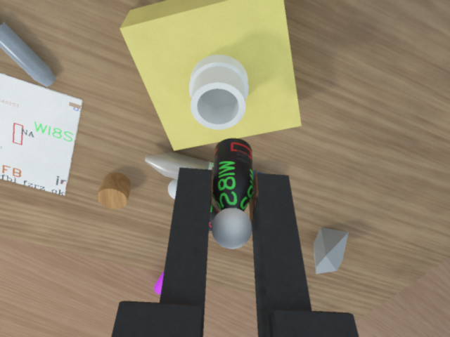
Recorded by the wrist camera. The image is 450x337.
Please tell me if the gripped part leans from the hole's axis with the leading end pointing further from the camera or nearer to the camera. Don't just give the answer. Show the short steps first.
If it were straight, the gripped part would be seen about 39° from end-on
It's seen about 45° from end-on
Its rear end leans 45 - 39 = 6° further from the camera, so its leading end points nearer to the camera
So: nearer
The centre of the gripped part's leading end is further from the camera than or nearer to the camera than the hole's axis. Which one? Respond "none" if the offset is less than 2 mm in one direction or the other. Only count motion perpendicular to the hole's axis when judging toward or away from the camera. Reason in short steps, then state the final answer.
Leading end at (233, 151), hole at (218, 107)
Gap along the axis ≈ 12.4 mm
Pushed straight in, it lands at (233, 135)
Its miss has a component of 28.3 px further from the camera
Scale that way ≈ 1.67 px/mm
Offset = 28.3 / 1.67 = 16.9 mm
So: further
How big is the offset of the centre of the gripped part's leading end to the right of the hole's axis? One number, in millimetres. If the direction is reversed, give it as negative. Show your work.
Leading end at (233, 151), hole at (218, 107)
Gap along the axis ≈ 12.4 mm
Pushed straight in, it lands at (233, 135)
Its miss has a component of 15.4 px to the right
Scale that way ≈ 2.02 px/mm
Offset = 15.4 / 2.02 = 7.6 mm
So: 7.6
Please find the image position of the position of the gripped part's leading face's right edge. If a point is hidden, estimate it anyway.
(250, 151)
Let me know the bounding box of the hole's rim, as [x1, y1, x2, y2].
[197, 88, 238, 124]
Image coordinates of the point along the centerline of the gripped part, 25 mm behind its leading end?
(232, 191)
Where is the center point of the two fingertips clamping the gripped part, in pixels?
(232, 185)
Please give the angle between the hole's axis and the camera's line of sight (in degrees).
33 degrees
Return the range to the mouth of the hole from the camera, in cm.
18.1 cm
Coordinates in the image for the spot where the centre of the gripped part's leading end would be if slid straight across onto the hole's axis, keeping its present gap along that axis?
(217, 122)
